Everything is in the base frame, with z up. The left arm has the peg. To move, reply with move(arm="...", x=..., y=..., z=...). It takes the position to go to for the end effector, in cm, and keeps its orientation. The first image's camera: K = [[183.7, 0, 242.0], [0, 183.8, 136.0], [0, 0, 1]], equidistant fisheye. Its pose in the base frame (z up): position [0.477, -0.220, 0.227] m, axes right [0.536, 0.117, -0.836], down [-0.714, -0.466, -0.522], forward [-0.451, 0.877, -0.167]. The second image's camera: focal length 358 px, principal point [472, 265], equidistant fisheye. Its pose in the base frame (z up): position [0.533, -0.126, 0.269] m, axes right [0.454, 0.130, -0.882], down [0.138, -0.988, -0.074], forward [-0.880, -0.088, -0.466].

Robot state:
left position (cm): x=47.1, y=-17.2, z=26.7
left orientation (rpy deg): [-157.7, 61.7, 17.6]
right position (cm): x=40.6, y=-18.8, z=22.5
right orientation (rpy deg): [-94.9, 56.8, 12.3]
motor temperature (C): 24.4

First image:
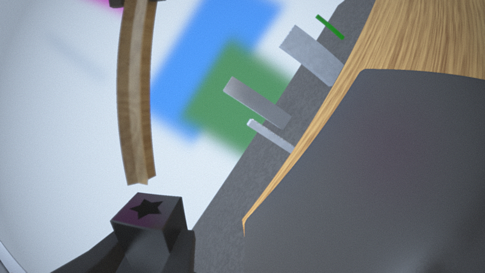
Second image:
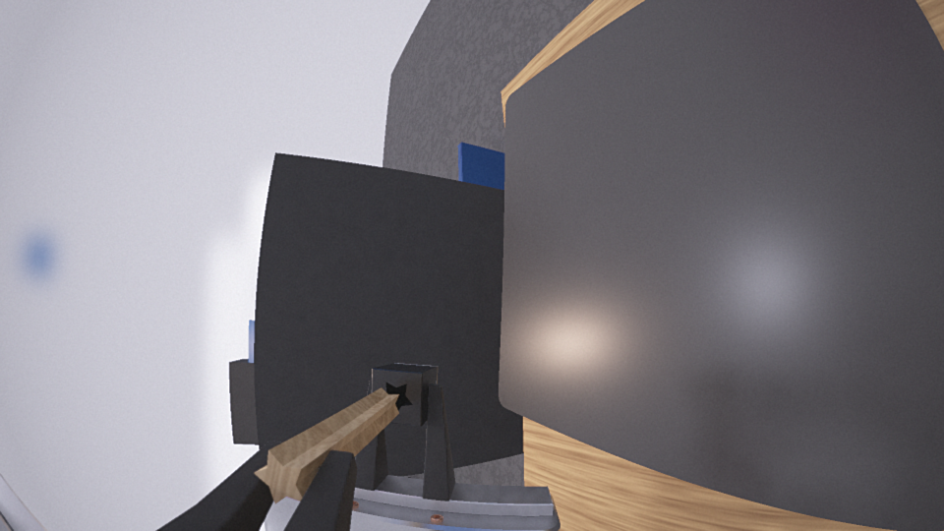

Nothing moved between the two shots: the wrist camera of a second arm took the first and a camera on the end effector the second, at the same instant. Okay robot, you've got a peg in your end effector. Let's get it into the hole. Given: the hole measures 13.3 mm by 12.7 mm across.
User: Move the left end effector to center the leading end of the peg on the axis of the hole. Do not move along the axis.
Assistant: move(arm="left", x=47.1, y=-17.2, z=26.7)
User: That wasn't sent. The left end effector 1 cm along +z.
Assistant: move(arm="left", x=47.1, y=-17.2, z=27.7)
